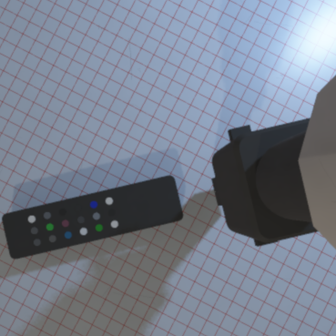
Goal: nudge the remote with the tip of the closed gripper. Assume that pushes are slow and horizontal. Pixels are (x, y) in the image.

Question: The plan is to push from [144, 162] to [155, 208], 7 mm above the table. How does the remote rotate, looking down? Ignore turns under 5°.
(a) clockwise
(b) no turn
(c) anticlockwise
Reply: a
